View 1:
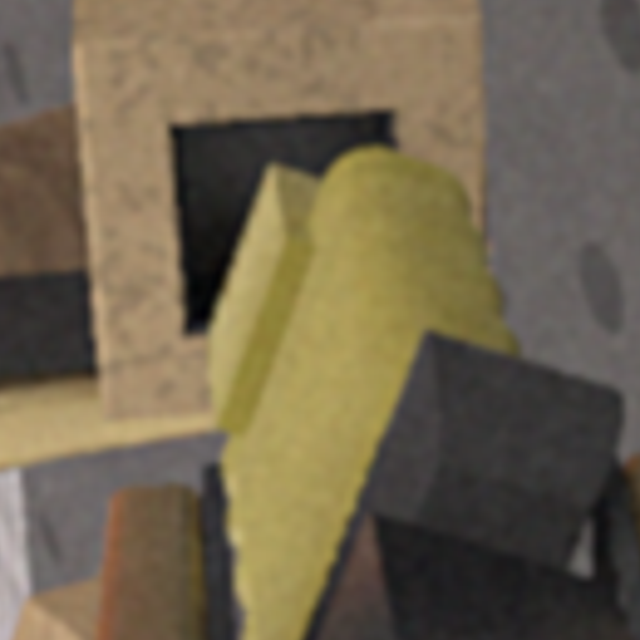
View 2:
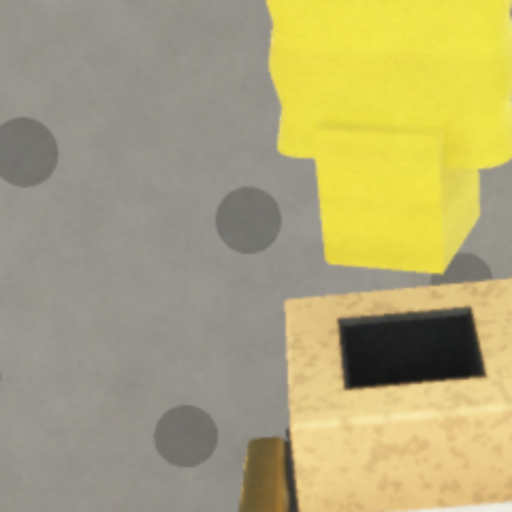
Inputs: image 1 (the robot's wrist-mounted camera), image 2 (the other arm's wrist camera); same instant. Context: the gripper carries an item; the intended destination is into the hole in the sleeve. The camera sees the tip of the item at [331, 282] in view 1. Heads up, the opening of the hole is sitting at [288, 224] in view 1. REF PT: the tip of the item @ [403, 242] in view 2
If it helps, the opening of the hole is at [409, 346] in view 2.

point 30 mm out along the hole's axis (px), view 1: [311, 441]
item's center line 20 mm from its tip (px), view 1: [364, 428]
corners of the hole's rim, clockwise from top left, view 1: [178, 132], [386, 117], [395, 314], [192, 328]
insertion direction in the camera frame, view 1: [0.00, -0.47, 0.88]
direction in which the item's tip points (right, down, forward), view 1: [-0.03, -0.46, 0.89]
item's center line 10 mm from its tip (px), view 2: [396, 128]
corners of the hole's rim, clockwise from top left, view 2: [343, 320], [466, 309], [480, 374], [349, 386]
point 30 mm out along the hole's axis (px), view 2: [391, 3]
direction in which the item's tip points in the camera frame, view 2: [0.10, 0.79, 0.60]
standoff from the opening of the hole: 9 mm
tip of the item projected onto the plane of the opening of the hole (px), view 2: [409, 335]
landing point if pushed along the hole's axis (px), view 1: [324, 223]

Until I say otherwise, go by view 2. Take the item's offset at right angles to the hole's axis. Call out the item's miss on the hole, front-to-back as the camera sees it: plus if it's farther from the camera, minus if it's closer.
+2 mm

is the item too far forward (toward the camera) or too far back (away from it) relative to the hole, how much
too far back, 2 mm

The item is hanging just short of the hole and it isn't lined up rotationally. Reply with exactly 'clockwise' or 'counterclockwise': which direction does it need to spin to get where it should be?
counterclockwise

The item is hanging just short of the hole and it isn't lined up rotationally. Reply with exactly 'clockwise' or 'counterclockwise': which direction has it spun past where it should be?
clockwise

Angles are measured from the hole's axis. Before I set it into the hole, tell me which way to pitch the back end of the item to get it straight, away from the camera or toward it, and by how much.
Toward the camera by 2°
